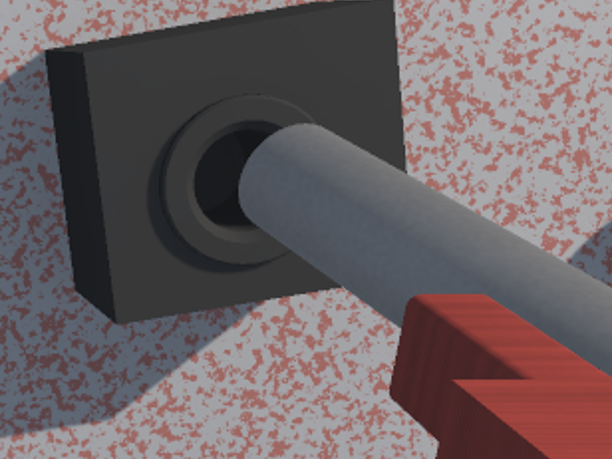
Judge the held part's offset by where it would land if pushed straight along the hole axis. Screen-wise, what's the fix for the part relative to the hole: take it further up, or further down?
Take it further down on the screen.
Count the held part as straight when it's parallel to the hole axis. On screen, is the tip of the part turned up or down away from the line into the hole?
up
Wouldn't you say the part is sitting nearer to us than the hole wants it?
Yes
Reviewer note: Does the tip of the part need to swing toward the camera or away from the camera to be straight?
The tip needs to swing 17° away from the camera.
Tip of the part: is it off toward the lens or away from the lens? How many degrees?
Toward the lens, 17°
